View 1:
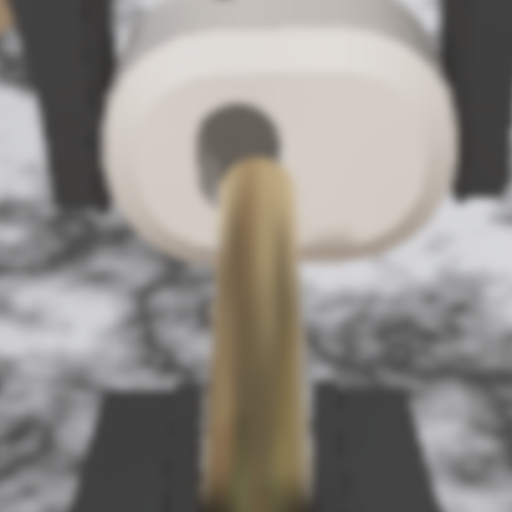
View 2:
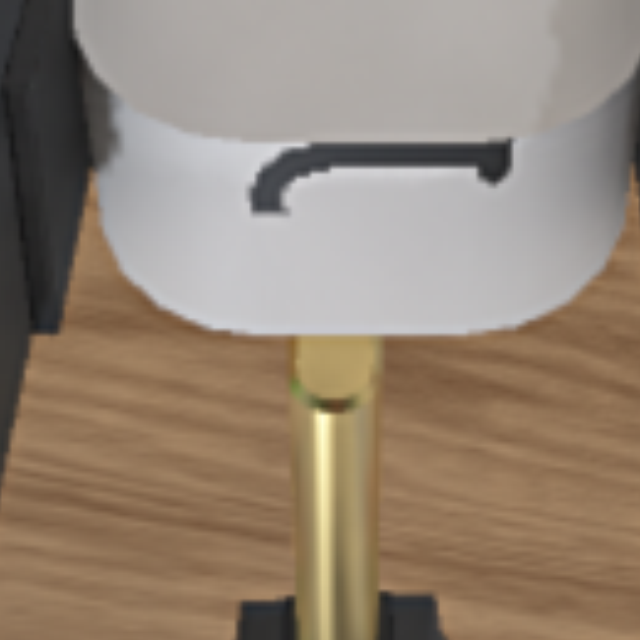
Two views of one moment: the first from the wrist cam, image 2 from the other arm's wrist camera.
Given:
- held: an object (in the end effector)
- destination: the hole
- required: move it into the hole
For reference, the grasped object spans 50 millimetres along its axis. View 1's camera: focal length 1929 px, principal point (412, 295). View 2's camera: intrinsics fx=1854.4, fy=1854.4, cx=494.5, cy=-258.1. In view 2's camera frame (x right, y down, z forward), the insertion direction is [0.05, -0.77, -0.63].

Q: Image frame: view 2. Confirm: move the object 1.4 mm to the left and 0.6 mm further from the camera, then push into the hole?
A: Yes. It's already straight, so go ahead.
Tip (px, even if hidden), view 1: (258, 210)
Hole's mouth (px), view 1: (238, 160)
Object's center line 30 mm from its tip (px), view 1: (257, 422)
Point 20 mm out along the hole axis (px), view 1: (234, 271)
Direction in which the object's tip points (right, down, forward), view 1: [-0.07, -0.41, 0.91]
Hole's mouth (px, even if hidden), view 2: (304, 205)
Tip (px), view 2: (335, 343)
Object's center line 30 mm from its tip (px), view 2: (337, 611)
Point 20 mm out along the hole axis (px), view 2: (309, 423)
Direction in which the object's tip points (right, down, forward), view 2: [0.05, -0.77, -0.63]
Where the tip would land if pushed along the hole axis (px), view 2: (333, 214)
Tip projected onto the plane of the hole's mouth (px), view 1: (259, 152)
